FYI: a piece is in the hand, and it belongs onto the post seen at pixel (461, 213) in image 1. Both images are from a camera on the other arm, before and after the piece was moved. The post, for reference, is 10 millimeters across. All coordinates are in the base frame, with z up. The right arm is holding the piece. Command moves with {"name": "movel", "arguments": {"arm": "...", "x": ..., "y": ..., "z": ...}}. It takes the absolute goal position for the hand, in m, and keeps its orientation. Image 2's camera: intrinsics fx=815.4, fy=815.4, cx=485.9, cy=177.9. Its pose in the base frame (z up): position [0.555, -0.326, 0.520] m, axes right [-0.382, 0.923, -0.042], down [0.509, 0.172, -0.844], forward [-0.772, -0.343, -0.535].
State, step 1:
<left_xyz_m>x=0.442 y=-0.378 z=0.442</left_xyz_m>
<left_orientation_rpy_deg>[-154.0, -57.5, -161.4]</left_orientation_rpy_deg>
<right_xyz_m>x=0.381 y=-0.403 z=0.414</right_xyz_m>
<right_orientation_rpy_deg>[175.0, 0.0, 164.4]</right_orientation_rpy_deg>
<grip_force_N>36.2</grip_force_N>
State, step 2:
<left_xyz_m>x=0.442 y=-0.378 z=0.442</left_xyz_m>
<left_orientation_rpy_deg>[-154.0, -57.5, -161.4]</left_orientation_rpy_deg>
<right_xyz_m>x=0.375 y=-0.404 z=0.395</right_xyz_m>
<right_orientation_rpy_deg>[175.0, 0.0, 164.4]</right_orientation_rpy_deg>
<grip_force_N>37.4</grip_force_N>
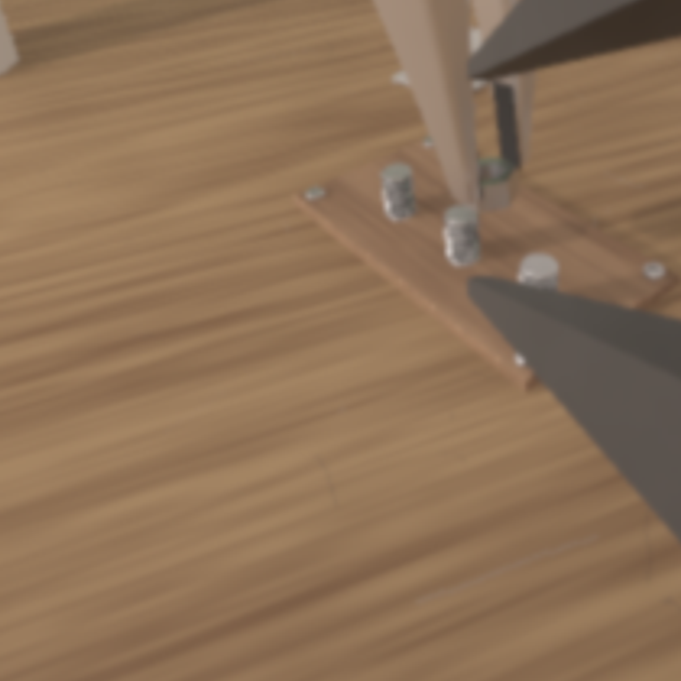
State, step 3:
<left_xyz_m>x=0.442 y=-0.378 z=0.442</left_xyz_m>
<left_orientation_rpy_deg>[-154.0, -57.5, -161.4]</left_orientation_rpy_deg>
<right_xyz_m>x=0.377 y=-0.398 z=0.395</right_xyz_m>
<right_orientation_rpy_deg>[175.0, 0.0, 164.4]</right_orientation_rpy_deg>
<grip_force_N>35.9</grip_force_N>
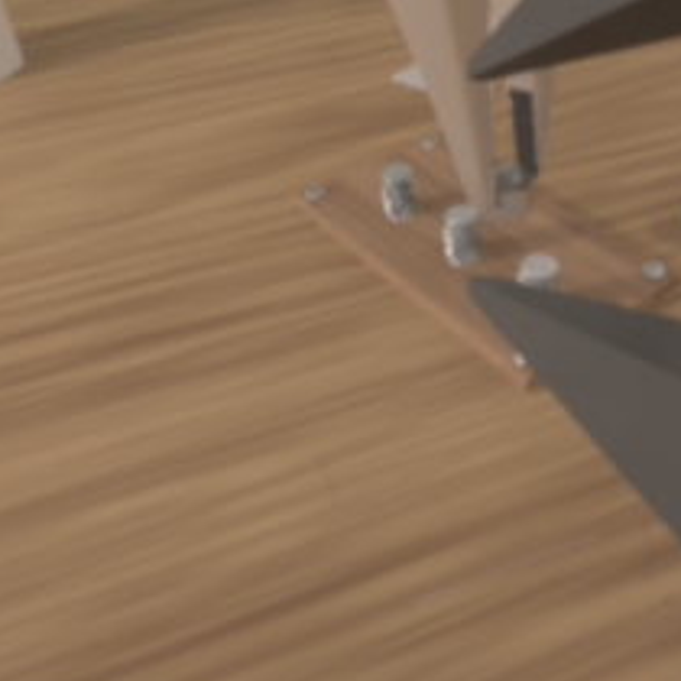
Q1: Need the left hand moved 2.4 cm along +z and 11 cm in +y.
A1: {"name": "movel", "arguments": {"arm": "left", "x": 0.442, "y": -0.268, "z": 0.466}}

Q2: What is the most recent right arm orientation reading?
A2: [175.0, 0.0, 164.4]
